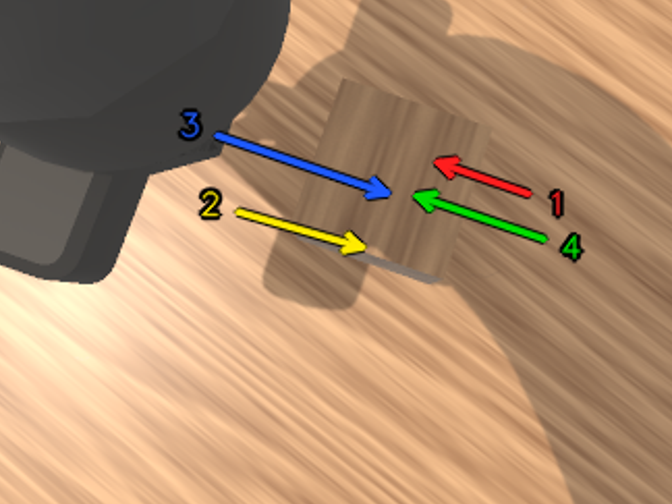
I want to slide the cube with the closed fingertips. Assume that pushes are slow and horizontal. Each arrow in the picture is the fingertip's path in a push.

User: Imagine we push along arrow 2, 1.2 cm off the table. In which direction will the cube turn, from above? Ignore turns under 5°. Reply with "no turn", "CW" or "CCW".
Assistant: CCW
